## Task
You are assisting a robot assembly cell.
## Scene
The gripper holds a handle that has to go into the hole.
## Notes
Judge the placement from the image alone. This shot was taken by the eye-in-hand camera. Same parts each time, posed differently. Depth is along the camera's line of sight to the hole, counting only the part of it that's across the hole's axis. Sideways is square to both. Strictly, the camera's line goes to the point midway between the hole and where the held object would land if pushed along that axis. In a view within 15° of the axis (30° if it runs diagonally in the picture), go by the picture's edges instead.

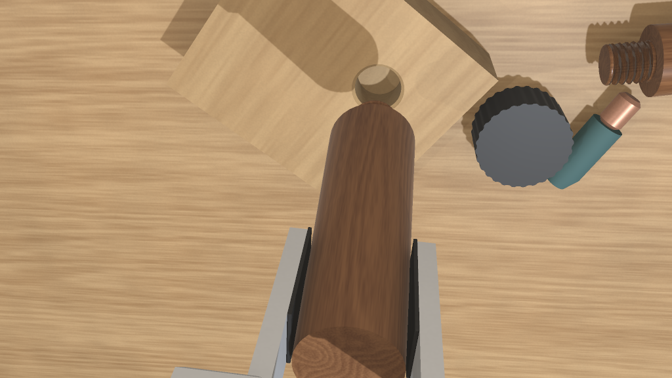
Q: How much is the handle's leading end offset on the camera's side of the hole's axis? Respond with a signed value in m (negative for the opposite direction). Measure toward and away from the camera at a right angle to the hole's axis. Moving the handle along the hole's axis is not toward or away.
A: 0.0000
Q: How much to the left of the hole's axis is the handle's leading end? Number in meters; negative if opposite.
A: 0.0000
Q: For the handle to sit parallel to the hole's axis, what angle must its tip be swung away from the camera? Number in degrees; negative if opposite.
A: 0

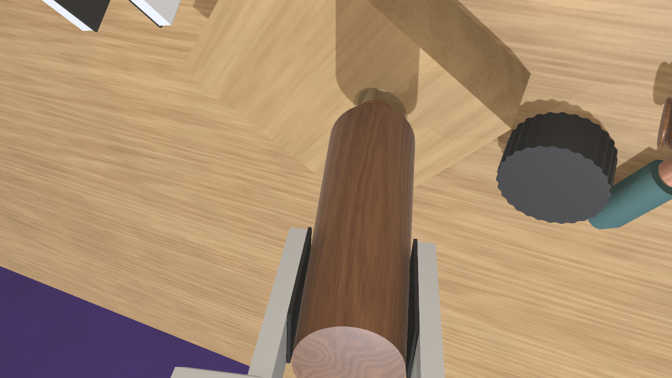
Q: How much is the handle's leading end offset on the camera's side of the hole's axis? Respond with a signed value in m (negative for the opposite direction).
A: -0.0002
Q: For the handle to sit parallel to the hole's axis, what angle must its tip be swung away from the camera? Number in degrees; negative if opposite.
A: -23

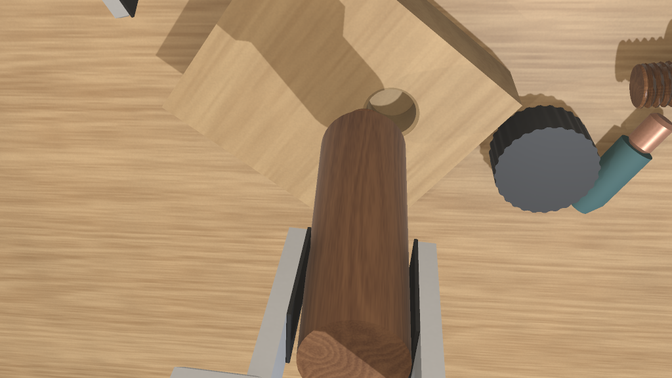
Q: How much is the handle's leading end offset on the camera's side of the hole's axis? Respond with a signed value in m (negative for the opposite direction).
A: -0.0027
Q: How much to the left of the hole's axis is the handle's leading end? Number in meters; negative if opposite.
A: 0.0086
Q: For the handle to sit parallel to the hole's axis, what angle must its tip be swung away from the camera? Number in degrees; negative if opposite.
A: -4

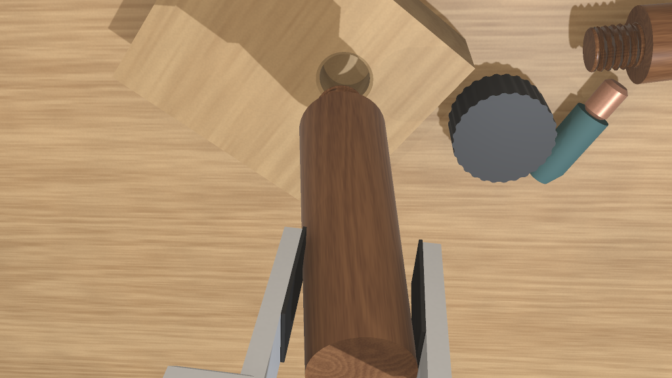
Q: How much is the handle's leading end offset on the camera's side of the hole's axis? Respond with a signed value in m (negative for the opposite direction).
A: -0.0046
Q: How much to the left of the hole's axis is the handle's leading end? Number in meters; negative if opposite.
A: 0.0000
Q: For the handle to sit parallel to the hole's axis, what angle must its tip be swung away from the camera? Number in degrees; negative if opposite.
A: 2

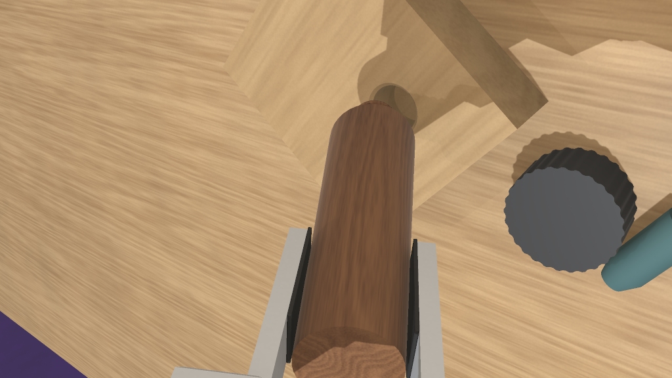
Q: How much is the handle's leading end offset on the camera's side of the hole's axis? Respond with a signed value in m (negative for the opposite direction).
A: -0.0018
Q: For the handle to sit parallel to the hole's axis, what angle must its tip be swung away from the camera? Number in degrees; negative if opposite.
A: -23

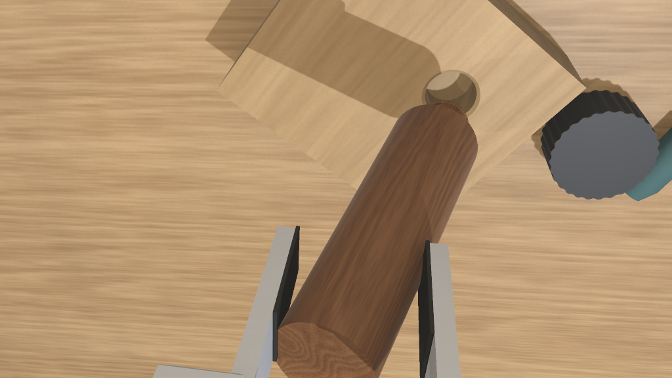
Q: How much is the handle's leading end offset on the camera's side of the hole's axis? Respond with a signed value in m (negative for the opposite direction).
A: -0.0024
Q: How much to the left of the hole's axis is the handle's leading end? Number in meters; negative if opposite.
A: 0.0029

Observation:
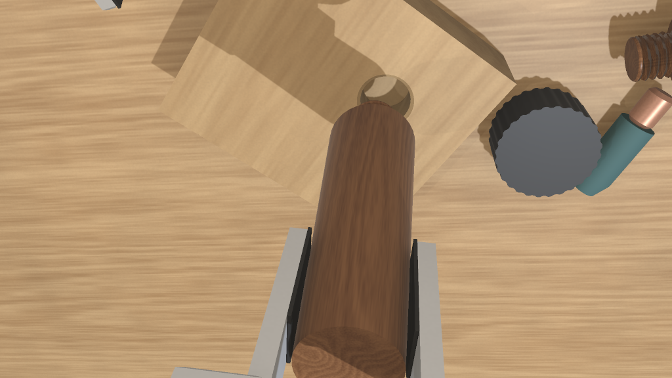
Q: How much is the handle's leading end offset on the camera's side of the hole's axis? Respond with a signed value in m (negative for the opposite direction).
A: -0.0033
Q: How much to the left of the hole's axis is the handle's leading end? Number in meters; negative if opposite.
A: 0.0032
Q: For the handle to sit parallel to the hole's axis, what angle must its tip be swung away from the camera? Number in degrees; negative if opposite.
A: 1

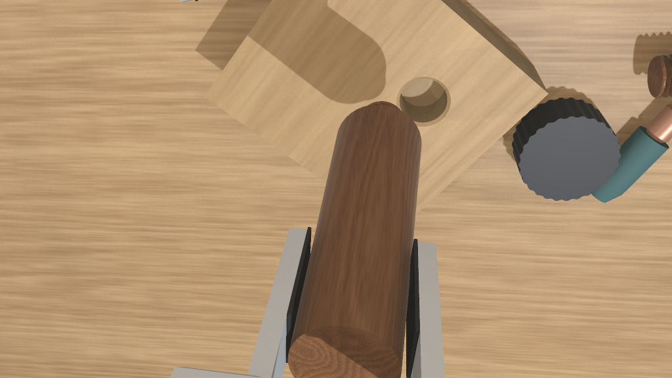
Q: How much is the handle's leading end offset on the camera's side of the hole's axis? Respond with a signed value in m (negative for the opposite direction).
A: 0.0024
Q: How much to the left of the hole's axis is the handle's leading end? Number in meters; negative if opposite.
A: 0.0143
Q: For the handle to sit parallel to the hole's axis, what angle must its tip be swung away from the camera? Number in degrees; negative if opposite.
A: 0
